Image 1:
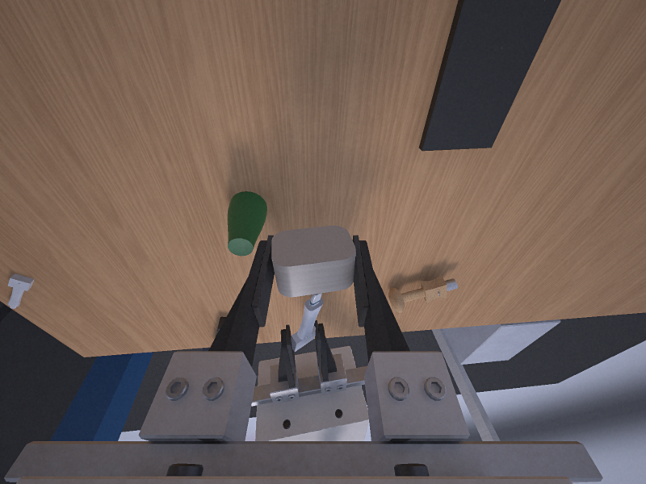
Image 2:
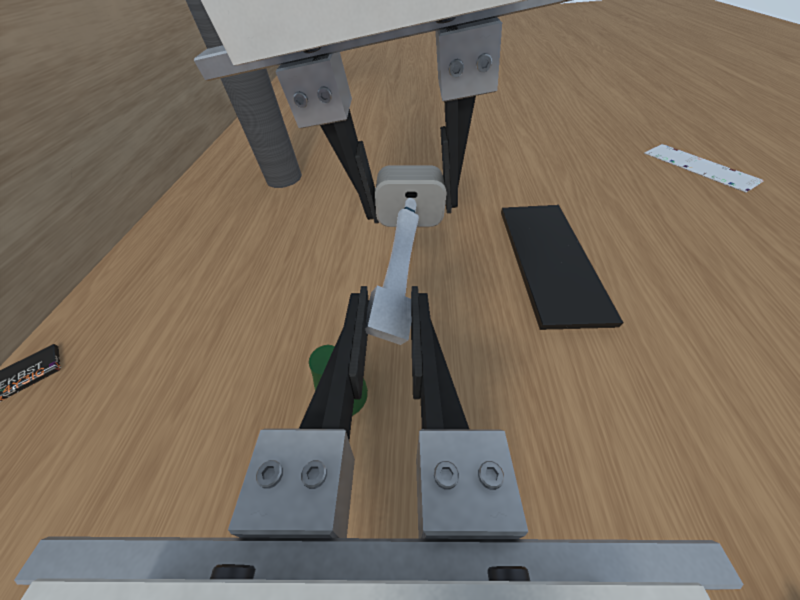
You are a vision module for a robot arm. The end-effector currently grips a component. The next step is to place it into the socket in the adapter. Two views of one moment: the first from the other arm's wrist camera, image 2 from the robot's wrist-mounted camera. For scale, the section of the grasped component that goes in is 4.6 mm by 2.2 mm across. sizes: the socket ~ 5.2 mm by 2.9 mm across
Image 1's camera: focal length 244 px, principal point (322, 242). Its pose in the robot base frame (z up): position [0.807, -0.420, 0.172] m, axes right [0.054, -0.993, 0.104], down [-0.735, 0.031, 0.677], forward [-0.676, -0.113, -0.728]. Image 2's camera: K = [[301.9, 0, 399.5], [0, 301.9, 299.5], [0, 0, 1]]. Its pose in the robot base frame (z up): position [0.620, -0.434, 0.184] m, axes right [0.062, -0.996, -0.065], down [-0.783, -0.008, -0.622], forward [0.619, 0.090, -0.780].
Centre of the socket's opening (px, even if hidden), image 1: (316, 284)
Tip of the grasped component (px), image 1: (317, 293)
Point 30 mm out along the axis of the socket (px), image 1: (319, 329)
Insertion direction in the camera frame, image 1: [-0.02, -0.80, -0.60]
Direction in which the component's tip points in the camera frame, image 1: [0.17, -0.63, -0.75]
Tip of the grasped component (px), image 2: (411, 199)
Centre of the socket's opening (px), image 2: (411, 194)
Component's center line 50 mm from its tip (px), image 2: (390, 309)
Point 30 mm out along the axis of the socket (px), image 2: (413, 235)
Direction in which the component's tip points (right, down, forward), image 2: [0.15, -0.86, 0.49]
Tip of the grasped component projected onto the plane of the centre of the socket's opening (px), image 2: (411, 194)
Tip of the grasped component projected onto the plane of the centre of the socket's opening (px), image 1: (317, 284)
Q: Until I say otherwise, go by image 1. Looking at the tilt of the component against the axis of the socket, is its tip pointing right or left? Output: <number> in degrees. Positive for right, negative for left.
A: 10
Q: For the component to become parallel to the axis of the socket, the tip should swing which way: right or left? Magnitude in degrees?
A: Left, 10°
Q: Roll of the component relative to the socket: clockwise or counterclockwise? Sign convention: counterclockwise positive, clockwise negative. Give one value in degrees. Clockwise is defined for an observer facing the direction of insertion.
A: -28
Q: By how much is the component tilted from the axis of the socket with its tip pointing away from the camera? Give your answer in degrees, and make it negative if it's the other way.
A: -14
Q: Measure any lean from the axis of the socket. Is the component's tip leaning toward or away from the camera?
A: It's leaning toward the camera.
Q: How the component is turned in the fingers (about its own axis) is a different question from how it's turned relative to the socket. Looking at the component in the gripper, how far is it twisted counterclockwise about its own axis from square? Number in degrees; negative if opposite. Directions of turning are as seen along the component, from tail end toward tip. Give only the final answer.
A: -26
